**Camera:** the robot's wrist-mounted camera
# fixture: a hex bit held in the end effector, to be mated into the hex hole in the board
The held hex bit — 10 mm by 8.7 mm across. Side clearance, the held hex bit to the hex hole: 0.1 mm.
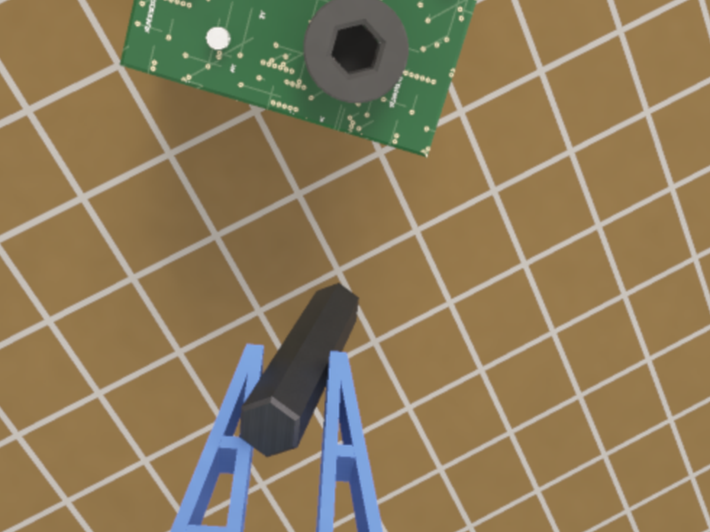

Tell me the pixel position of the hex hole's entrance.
[356, 49]
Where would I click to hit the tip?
[337, 304]
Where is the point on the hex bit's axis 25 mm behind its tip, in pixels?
[309, 355]
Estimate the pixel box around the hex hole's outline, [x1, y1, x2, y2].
[331, 24, 380, 74]
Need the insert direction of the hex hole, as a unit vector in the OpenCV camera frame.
[-0.06, -0.27, 0.96]
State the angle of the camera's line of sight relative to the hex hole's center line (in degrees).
2°
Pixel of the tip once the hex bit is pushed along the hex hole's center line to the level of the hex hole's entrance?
[336, 286]
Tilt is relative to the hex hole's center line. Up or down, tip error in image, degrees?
Up 3°
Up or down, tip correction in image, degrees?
Down 3°
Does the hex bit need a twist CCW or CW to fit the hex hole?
It needs a 10° twist CW.
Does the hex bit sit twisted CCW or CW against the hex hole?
It sits twisted 10° CCW.
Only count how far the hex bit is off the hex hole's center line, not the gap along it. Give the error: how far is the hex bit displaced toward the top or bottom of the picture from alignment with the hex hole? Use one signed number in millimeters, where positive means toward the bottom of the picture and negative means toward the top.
+49.1 mm
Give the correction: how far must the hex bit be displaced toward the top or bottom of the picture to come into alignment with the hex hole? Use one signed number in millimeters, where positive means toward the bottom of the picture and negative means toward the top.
-49.1 mm
